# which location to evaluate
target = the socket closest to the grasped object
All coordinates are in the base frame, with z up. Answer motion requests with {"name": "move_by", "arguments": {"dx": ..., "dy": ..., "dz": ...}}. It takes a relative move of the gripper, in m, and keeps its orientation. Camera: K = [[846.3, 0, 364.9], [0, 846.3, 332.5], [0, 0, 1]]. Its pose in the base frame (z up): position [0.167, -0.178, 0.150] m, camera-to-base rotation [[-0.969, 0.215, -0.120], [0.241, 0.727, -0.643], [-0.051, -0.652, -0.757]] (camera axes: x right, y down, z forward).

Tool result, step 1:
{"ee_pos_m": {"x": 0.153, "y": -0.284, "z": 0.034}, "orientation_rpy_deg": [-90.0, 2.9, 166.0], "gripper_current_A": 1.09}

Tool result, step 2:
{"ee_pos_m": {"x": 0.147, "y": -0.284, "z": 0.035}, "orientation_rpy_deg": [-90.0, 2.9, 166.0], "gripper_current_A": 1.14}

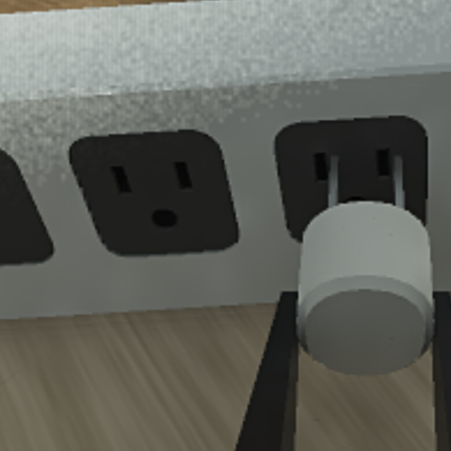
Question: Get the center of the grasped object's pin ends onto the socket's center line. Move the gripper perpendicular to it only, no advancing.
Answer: {"name": "move_by", "arguments": {"dx": 0.003, "dy": -0.001, "dz": 0.000}}
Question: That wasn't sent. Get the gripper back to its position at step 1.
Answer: {"name": "move_by", "arguments": {"dx": 0.006, "dy": 0.000, "dz": -0.001}}
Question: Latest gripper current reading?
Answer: 1.14 A
